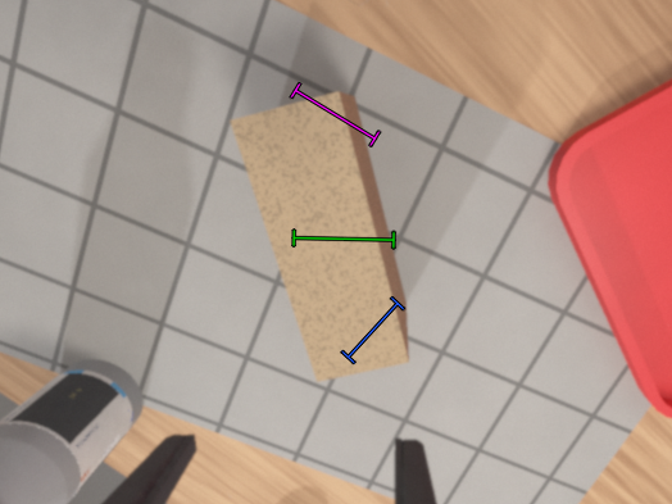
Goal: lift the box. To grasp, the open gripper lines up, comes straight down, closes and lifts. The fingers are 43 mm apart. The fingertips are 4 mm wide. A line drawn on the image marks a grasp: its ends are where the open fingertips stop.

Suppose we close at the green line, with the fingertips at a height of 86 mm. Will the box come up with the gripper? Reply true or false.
false
